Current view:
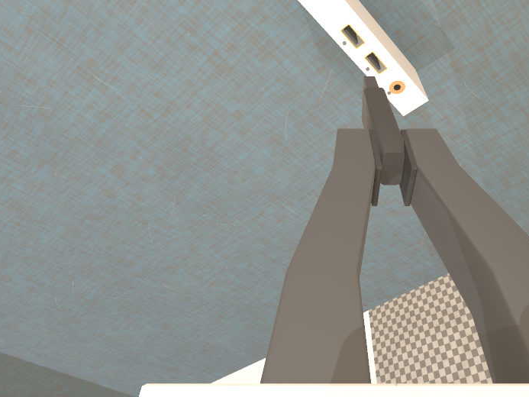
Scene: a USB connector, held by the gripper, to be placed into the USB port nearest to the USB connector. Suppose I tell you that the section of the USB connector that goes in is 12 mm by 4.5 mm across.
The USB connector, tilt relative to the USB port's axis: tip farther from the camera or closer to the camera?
farther
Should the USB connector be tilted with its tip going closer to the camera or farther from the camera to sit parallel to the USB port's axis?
closer
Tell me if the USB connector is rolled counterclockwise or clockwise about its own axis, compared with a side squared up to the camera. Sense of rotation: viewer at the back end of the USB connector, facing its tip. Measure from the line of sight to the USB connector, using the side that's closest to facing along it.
clockwise
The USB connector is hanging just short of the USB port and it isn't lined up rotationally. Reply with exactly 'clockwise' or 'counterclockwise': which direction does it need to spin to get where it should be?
counterclockwise
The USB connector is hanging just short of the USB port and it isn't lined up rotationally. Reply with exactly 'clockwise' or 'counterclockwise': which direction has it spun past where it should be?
clockwise
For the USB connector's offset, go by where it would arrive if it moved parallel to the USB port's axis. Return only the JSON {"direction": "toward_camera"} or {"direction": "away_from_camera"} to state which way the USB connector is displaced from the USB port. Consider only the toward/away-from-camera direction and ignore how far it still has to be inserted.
{"direction": "away_from_camera"}
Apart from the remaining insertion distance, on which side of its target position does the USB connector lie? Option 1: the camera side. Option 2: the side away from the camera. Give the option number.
2
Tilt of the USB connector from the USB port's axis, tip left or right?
left
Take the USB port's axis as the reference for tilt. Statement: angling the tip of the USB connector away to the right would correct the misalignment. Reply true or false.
true
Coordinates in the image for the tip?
(368, 89)
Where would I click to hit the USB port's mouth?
(352, 36)
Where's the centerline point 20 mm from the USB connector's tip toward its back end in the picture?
(376, 115)
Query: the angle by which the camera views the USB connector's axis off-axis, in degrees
28
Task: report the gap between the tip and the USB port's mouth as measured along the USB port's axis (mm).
43
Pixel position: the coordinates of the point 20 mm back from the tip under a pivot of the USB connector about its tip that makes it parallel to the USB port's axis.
(374, 119)
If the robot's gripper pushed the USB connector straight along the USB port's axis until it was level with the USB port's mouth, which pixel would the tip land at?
(358, 42)
